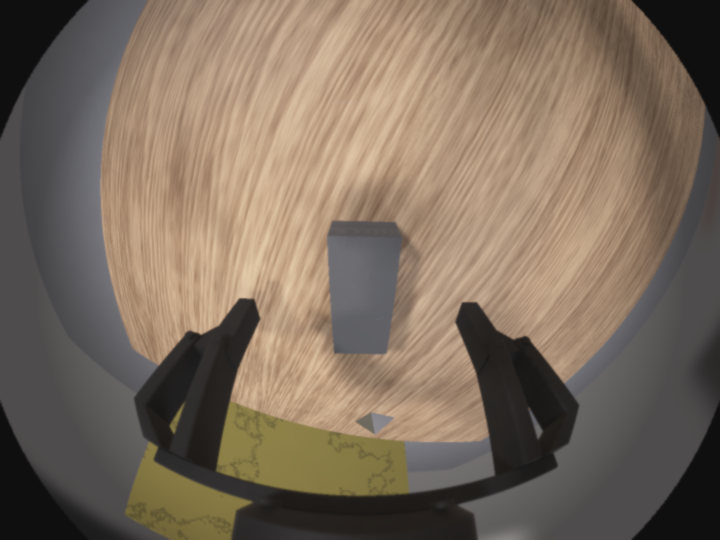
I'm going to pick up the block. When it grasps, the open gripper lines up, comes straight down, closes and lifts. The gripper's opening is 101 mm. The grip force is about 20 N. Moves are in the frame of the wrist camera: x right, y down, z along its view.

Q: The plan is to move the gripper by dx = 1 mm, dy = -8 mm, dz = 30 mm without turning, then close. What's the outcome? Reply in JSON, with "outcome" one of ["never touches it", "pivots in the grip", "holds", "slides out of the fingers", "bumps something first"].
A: {"outcome": "holds"}

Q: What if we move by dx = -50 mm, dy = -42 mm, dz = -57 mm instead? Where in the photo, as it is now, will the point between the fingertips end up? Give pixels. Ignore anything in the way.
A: [186, 196]

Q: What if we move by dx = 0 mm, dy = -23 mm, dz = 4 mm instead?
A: [357, 265]

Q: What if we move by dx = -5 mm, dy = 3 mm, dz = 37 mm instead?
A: [349, 307]
